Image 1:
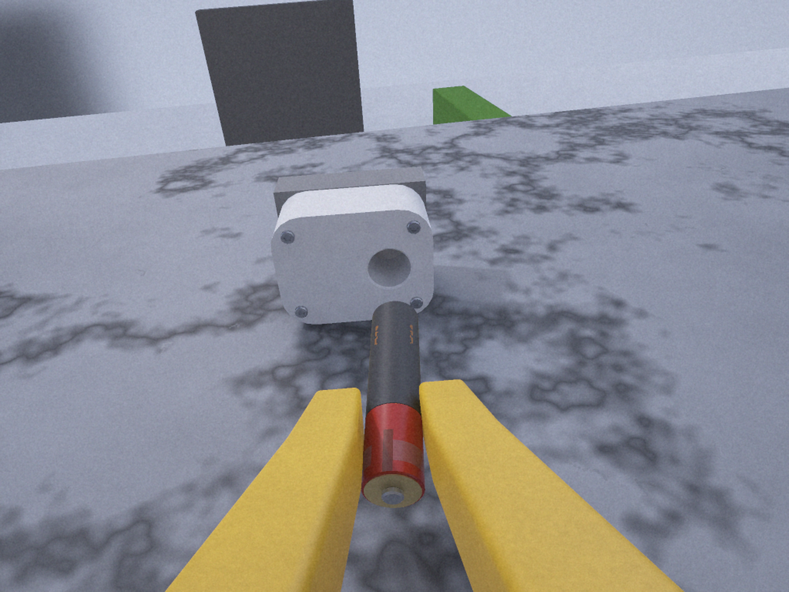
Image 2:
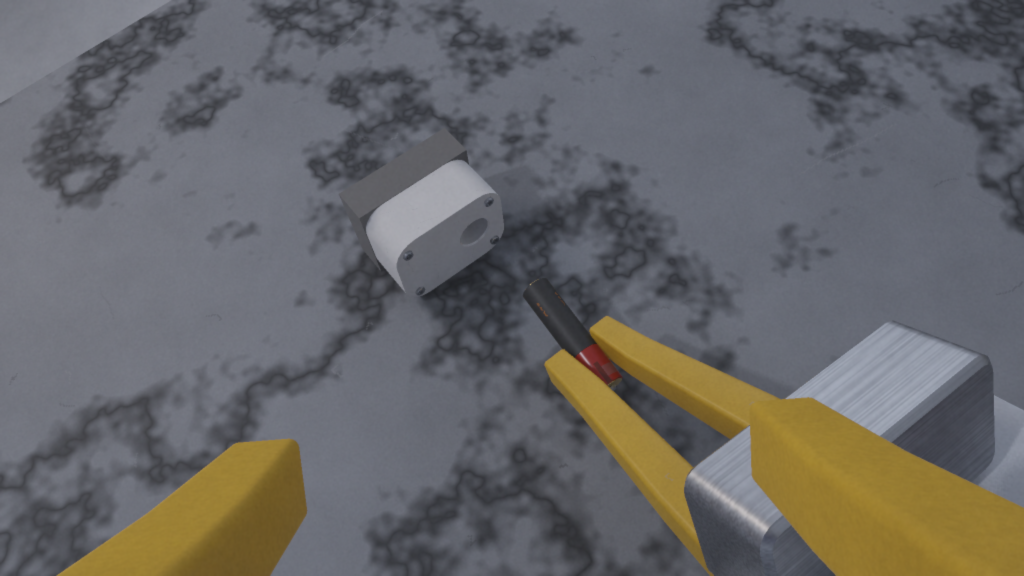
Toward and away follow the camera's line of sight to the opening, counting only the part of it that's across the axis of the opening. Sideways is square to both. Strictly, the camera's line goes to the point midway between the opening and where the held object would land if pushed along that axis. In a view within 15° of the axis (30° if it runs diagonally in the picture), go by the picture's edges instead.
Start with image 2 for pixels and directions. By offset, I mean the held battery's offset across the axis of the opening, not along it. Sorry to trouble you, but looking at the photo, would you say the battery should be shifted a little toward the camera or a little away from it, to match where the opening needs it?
away

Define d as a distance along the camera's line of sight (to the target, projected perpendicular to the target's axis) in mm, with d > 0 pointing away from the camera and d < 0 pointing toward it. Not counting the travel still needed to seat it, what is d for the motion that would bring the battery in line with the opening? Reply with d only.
7.3

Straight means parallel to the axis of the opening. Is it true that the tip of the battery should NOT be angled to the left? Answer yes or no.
no

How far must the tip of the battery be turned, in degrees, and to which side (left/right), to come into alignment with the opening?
6 degrees, left

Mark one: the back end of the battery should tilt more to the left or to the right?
right

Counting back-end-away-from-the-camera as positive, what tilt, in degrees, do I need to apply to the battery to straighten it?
-3 degrees

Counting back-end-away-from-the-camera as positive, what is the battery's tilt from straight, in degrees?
3 degrees

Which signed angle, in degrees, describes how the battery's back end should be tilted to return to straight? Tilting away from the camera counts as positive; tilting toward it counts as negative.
-3°
